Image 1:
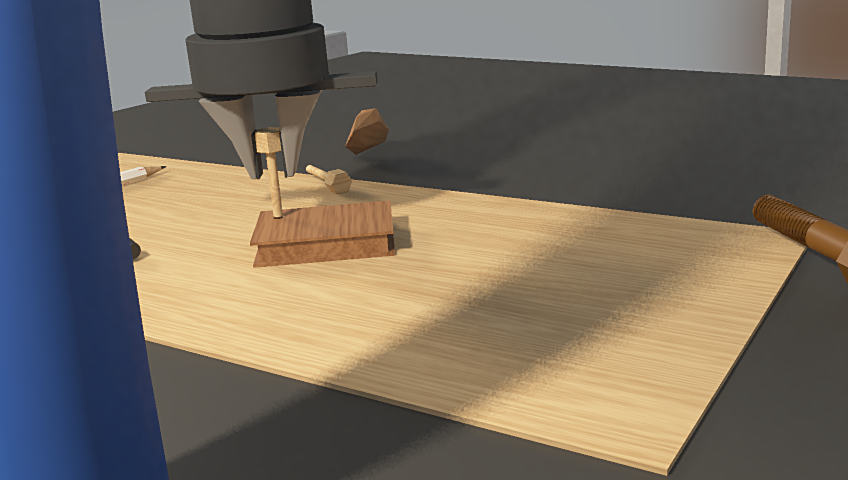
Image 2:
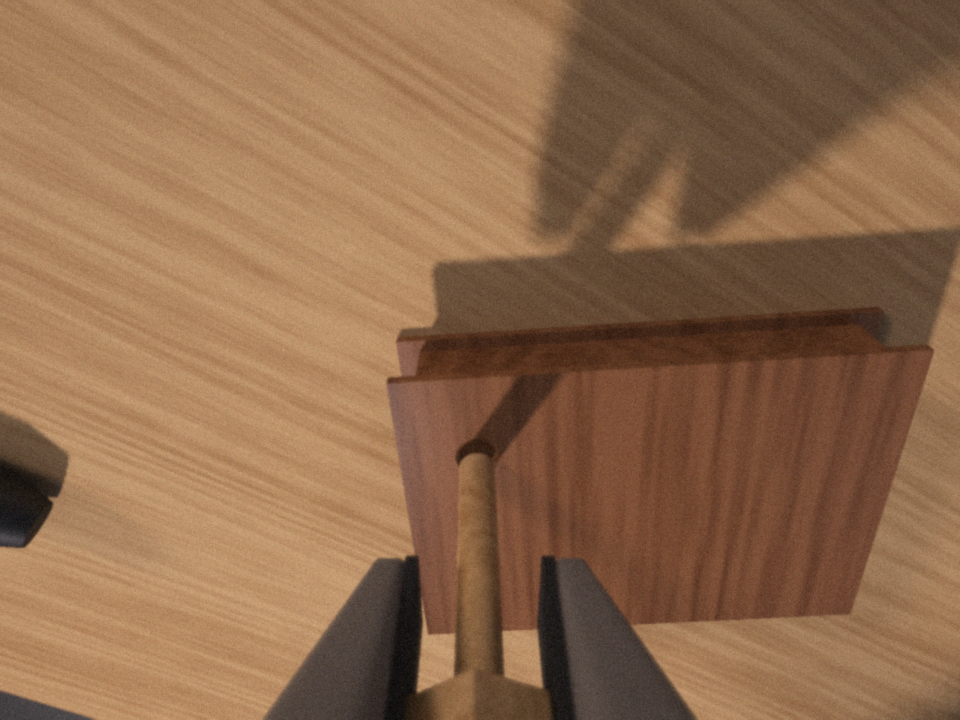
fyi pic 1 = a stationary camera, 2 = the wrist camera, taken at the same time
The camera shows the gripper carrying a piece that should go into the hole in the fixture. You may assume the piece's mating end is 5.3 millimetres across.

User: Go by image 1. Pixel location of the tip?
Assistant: (278, 215)
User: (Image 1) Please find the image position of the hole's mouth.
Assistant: (278, 217)
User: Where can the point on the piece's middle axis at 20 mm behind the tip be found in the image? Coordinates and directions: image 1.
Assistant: (274, 181)
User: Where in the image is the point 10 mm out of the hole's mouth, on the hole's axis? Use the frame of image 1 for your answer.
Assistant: (276, 200)
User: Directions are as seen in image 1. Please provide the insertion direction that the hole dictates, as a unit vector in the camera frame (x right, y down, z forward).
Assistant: [0.07, 0.94, 0.34]
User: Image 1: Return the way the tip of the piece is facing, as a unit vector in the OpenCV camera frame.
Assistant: [0.06, 0.94, 0.34]
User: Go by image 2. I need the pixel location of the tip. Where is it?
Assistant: (477, 467)
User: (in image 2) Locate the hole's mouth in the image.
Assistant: (477, 457)
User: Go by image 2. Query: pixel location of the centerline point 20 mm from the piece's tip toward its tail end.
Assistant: (478, 570)
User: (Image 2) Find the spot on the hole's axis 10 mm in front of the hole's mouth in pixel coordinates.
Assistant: (477, 502)
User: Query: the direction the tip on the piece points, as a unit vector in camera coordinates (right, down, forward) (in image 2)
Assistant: [-0.01, -0.49, 0.87]
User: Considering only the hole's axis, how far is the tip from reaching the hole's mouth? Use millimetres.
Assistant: 1 mm
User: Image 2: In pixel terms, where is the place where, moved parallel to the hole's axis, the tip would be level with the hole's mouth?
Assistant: (477, 461)
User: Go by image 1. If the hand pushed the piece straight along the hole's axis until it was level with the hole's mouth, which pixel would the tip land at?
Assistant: (278, 217)
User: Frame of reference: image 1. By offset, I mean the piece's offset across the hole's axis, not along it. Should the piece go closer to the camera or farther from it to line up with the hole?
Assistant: Farther
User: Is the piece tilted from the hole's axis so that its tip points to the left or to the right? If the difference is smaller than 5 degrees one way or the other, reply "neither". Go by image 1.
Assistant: neither
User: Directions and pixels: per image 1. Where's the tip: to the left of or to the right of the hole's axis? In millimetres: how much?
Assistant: 0 mm
